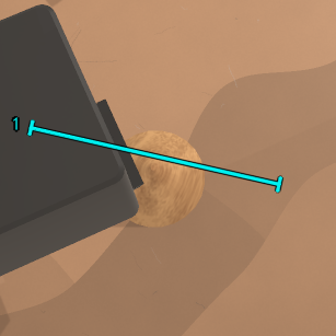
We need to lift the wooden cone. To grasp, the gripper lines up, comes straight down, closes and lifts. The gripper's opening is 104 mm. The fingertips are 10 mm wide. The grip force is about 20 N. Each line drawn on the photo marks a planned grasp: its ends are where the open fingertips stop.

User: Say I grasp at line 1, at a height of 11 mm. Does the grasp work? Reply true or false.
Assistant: false
